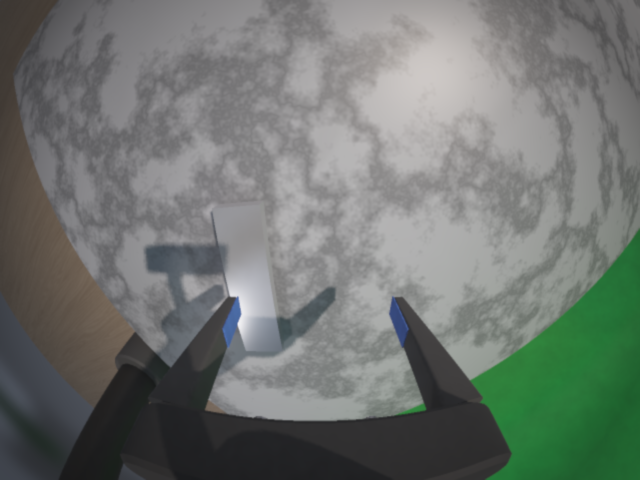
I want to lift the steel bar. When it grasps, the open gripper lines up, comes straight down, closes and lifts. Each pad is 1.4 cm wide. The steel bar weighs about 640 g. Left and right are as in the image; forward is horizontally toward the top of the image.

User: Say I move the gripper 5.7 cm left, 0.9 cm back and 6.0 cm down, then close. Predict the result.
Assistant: It's held firmly, and lifts cleanly.

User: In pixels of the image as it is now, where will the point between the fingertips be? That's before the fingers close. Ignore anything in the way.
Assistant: (248, 272)

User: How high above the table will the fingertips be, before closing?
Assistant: 0.8 cm
